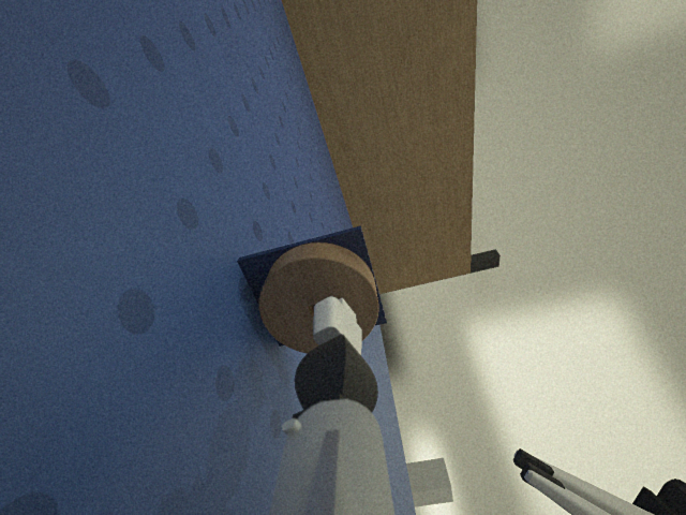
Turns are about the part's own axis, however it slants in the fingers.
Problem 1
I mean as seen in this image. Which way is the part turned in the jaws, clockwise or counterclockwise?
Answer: counterclockwise
